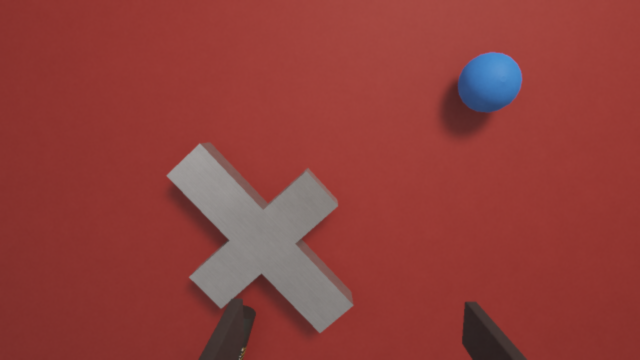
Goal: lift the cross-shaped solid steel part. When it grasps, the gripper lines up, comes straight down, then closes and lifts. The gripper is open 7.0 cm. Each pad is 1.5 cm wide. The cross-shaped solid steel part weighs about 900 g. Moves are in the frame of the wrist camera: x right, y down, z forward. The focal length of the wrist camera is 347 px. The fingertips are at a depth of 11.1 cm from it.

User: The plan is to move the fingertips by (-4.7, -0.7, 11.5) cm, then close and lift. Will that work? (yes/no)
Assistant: yes

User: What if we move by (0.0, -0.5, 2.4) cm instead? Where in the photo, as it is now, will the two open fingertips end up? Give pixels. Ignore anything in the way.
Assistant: (257, 280) and (436, 282)

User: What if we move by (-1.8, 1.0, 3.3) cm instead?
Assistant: (217, 311) and (385, 313)

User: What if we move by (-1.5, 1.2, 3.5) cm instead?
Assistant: (227, 313) and (393, 315)

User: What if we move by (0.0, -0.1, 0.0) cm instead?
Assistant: (244, 316) and (462, 319)

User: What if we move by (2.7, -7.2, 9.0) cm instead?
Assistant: (324, 132) and (445, 133)

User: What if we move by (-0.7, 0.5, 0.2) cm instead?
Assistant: (225, 330) and (439, 333)

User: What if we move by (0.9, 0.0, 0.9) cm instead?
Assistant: (276, 308) and (479, 311)
